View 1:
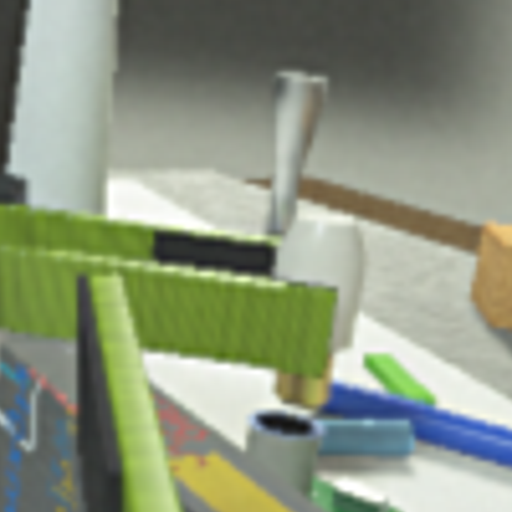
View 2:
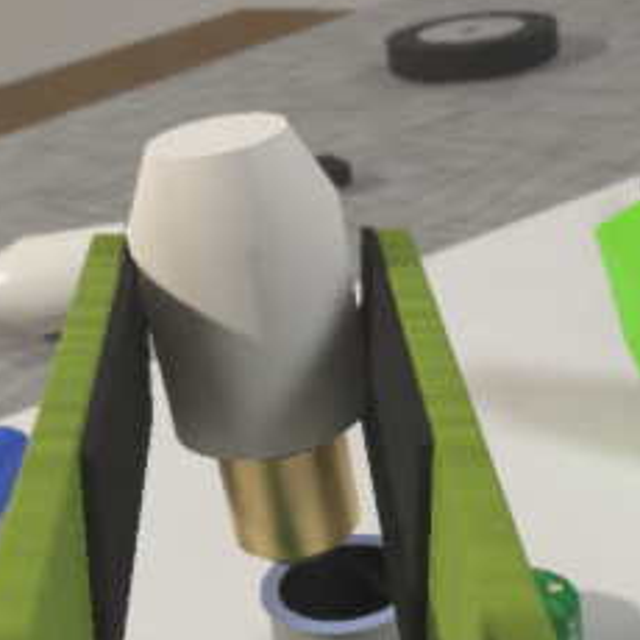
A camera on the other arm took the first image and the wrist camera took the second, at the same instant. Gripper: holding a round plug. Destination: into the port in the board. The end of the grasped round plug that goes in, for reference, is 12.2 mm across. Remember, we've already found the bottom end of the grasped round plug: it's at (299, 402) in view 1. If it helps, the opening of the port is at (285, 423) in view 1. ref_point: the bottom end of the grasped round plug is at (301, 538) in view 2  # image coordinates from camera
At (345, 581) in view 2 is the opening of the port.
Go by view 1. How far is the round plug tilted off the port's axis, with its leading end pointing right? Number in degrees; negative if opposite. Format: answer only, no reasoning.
0.6
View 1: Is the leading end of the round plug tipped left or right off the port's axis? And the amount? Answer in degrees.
0.6° right
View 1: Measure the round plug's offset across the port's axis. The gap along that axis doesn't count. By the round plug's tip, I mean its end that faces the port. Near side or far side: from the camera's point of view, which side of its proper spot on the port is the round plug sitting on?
Far side
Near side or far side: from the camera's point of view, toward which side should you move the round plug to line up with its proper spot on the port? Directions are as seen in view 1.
Near side
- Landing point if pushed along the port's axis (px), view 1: (296, 420)
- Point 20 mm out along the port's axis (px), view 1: (299, 334)
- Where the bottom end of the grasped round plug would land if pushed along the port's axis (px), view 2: (307, 574)
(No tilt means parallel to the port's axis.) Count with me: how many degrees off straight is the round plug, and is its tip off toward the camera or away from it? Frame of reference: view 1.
1.9 degrees, toward the camera.
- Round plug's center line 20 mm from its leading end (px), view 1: (313, 312)
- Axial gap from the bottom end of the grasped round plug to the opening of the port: 4 mm
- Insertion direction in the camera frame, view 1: [-0.10, 0.94, 0.32]
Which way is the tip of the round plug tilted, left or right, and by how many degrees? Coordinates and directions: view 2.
Right, 2.0 degrees
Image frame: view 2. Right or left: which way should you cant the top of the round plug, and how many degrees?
Right, 2.0 degrees
